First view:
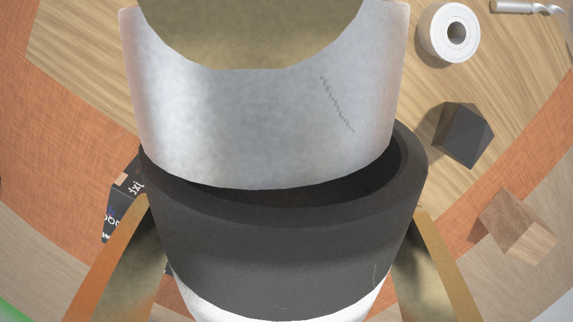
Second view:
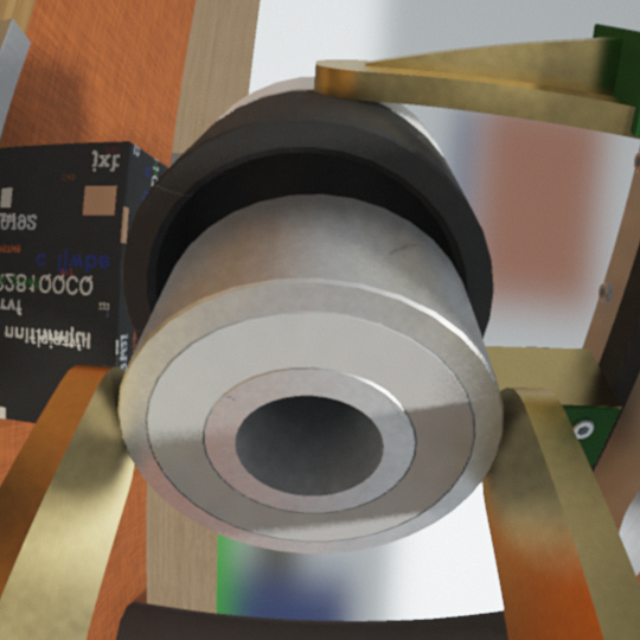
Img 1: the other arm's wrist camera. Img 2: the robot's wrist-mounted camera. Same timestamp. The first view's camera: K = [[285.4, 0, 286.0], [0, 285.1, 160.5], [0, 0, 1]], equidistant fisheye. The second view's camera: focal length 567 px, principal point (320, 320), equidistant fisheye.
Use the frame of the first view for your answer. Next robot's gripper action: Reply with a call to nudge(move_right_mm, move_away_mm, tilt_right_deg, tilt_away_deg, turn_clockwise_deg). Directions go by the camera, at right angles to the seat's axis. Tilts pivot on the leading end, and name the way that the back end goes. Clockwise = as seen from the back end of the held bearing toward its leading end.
nudge(3.6, 1.8, 2, 2, 0)
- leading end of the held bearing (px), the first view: (265, 113)
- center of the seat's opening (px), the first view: (284, 127)
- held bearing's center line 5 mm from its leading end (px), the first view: (265, 86)
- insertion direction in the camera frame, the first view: [-0.04, 0.86, 0.51]
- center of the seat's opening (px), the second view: (304, 307)
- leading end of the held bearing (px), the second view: (314, 342)
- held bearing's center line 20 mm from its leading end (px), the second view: (309, 444)
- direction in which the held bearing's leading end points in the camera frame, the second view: [0.02, -0.56, 0.83]
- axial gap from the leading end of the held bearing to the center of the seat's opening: 3.6 mm
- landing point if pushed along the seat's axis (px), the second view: (316, 328)
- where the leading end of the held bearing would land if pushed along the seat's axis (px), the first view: (265, 130)
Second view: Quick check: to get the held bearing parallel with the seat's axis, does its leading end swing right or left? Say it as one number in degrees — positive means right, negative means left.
2
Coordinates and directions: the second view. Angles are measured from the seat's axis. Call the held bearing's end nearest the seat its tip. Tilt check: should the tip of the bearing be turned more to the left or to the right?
right
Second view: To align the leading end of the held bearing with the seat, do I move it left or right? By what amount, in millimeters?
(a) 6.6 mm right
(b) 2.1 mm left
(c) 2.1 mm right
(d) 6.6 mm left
b
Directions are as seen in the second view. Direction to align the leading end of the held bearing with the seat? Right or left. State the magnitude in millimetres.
left, 2.1 mm
